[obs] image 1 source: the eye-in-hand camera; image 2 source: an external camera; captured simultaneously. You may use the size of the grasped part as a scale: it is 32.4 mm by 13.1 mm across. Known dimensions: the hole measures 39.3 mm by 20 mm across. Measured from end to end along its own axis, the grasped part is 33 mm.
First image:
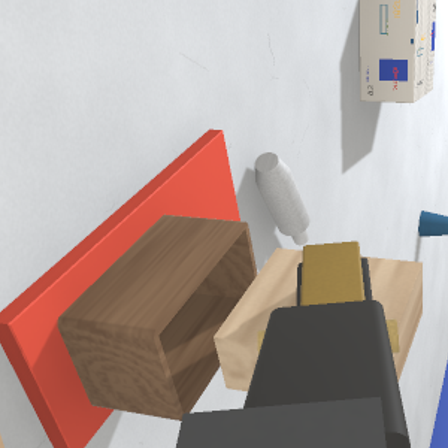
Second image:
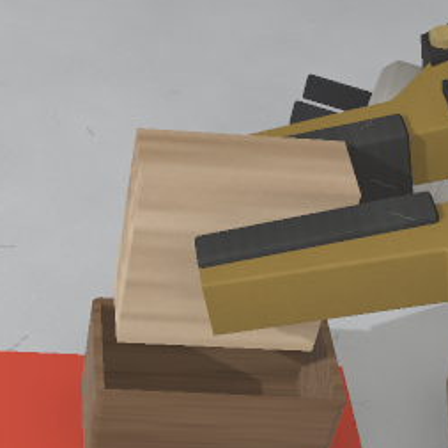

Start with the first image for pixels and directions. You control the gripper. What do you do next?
It's lined up and straight, so slide it straight in.
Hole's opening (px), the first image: (216, 315)
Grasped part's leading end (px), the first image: (252, 314)
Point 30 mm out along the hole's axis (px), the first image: (351, 333)
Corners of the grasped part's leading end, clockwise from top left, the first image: (276, 247), (284, 295), (226, 388), (213, 337)
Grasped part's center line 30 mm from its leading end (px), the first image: (390, 331)
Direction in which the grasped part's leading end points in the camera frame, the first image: [-0.96, -0.12, 0.25]
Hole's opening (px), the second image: (215, 349)
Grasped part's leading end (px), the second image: (211, 318)
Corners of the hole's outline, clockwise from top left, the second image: (100, 303), (317, 313), (337, 398), (104, 389)
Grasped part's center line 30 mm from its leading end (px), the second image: (243, 177)
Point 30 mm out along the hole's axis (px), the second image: (247, 216)
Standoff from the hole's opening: 7.5 mm
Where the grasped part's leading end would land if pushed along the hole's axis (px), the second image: (204, 349)
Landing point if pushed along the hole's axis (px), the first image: (220, 310)
